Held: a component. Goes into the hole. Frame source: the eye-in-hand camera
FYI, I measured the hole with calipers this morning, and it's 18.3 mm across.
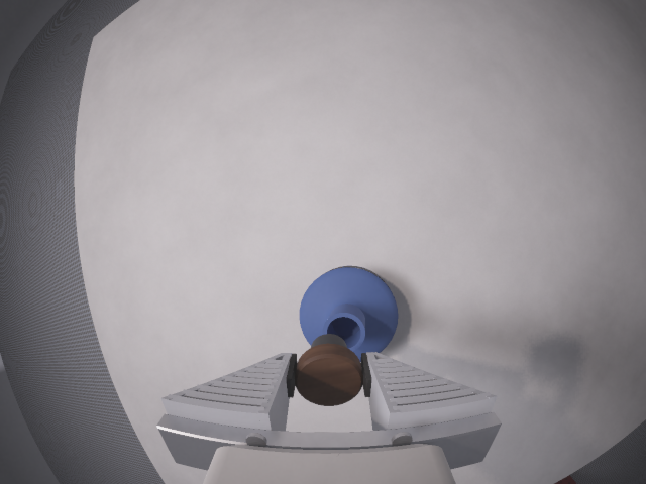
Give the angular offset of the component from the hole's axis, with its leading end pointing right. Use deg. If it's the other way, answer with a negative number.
-11

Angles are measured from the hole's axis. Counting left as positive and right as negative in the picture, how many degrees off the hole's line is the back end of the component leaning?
-11°

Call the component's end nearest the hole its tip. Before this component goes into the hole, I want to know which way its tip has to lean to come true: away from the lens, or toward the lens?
Away from the lens

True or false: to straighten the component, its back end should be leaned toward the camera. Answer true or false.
true
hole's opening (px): [343, 333]
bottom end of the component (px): [328, 349]
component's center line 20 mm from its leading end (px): [329, 377]
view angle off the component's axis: 32°
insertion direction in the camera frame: [0.15, -0.02, 0.99]
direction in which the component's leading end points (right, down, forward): [0.01, -0.21, 0.98]
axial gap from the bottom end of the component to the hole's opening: 29.2 mm
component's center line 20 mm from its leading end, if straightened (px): [321, 367]
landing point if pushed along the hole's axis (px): [336, 330]
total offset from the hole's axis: 4.3 mm
